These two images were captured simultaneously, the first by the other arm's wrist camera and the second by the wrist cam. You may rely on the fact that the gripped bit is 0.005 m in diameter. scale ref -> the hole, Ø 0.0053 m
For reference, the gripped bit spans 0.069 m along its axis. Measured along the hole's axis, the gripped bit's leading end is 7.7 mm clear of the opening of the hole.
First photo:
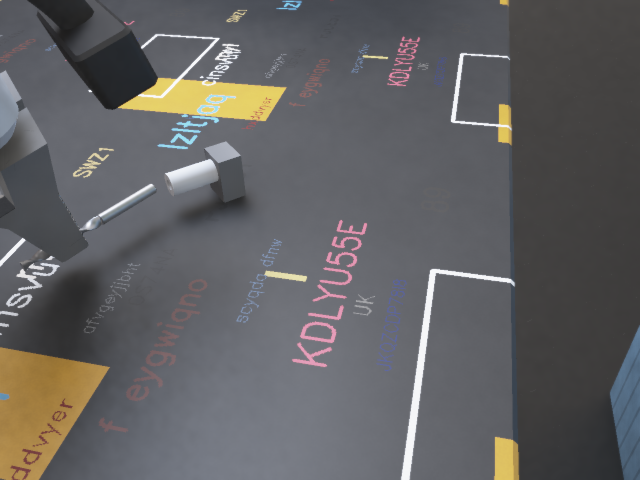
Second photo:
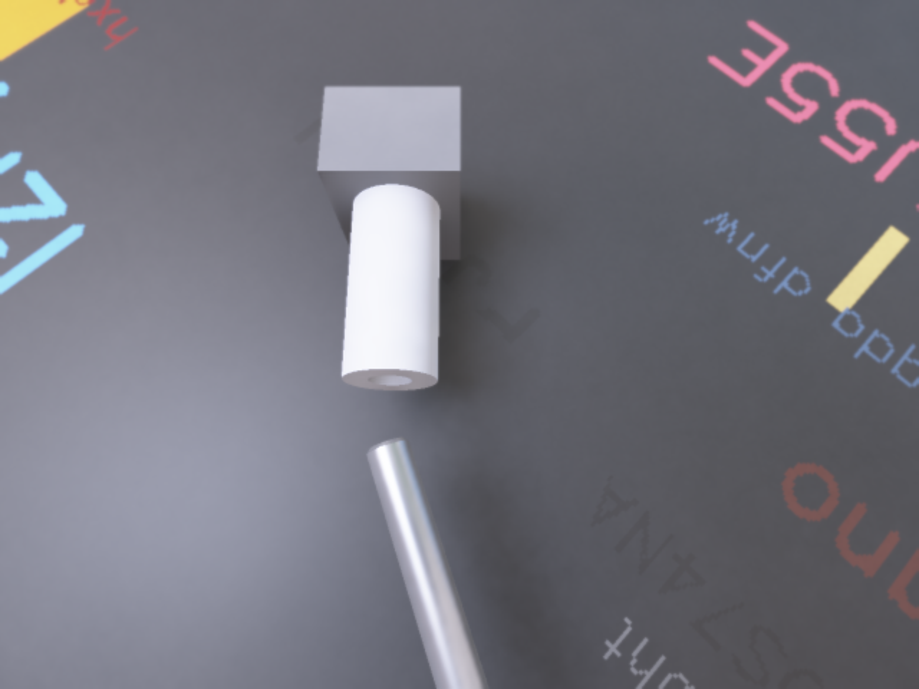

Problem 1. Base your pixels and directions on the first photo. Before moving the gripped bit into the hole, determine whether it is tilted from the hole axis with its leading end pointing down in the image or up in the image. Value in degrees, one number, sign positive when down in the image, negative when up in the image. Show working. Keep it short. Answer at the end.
Leading end at (153, 187)
50 mm back along its center line: (63, 242)
If it were straight, that would be at (46, 223)
The difference has a component of 22.5 px down in the image
At about 2.31 px/mm, that's 22.5 / 2.31 = 9.7 mm
Its tail end leans asin(9.7 / 50) = 11° that way, so its leading end points up in the image
So: -11
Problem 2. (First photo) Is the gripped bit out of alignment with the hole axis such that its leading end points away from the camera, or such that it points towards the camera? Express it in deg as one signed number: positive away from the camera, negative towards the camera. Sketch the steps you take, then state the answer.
If it were straight, the gripped bit would be seen about 79° from end-on
It's seen about 63° from end-on
Its tail end leans 79 - 63 = 16° towards the camera, so its leading end points away from the camera
So: 16
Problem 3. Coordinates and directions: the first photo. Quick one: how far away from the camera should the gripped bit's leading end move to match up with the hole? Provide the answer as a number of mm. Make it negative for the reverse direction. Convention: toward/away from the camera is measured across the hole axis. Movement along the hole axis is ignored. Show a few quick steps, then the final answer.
The first photo: leading end at (153, 187), hole at (169, 185)
The second photo: leading end at (386, 443), hole at (390, 380)
Let g be the gap along the axis, d the offset away from the first photo's camera, and s the offset downward in the first photo
s ≈ -1.0 mm
In the first photo it looks 7.3 mm out along the axis: 0.98 g + 0.22 d = 7.3
In the second photo it looks -0.1 mm across the axis (right is positive): -0.76 d + 0.65 s = -0.1
Solving: g = 7.6 mm, d = -0.7 mm
So: 0.7
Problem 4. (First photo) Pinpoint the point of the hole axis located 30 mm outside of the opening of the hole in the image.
(108, 205)
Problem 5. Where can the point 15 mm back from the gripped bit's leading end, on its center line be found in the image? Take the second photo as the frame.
(428, 577)
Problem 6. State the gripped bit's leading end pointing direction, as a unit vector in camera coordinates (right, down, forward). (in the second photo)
[-0.33, -0.91, 0.26]
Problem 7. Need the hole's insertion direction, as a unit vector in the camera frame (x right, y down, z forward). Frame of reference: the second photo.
[0.00, -0.96, 0.29]
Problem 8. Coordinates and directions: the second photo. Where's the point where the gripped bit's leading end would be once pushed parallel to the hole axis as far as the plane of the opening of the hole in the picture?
(389, 378)
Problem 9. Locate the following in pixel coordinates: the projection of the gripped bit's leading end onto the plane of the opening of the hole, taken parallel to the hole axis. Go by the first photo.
(168, 182)
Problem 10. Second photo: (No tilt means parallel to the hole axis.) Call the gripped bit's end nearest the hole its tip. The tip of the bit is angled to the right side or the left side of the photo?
It is angled to the left side.
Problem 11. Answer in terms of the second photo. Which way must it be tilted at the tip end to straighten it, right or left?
right
